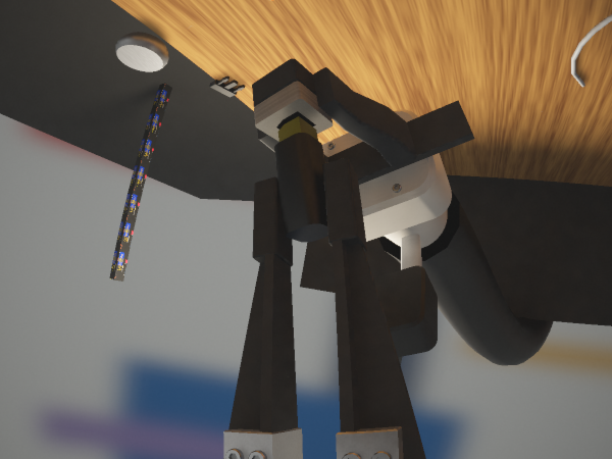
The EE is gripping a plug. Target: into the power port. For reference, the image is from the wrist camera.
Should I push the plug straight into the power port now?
Yes. It's lined up and straight, so slide it straight in.
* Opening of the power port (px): [294, 125]
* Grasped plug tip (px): [295, 129]
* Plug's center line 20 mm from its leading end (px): [301, 169]
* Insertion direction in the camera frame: [-0.11, -0.92, 0.38]
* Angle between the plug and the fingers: 7°
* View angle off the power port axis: 53°
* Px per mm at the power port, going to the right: 2.4
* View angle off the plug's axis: 53°
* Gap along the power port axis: 2.0 mm
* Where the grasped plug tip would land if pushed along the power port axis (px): [295, 125]
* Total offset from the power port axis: 0.3 mm
